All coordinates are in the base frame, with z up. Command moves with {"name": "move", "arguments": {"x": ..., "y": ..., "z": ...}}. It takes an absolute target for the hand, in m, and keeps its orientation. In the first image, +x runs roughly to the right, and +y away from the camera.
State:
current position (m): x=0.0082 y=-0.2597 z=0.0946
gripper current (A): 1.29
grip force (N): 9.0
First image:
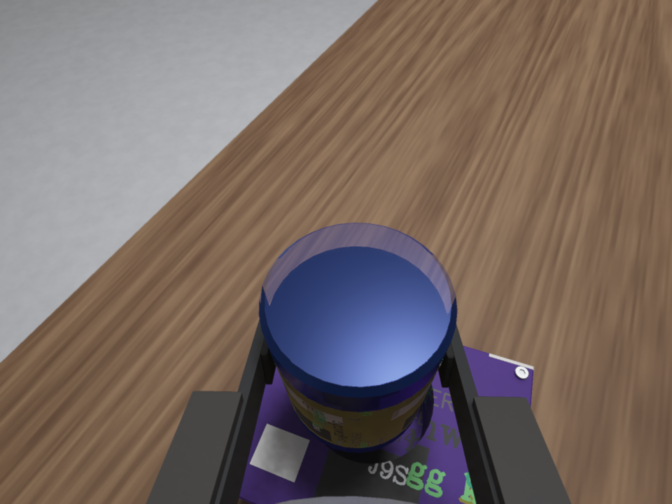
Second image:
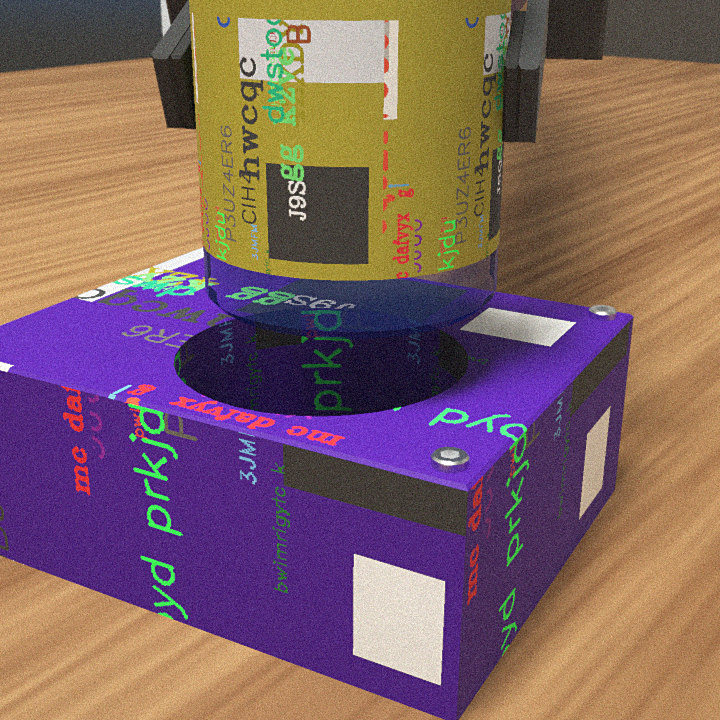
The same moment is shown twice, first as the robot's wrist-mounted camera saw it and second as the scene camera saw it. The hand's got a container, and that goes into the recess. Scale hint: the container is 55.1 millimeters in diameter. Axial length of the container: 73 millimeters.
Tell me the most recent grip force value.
9.0 N

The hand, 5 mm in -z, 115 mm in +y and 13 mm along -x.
{"name": "move", "arguments": {"x": -0.0048, "y": -0.1447, "z": 0.0896}}

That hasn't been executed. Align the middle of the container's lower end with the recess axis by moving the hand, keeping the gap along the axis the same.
{"name": "move", "arguments": {"x": 0.0140, "y": -0.2602, "z": 0.0946}}
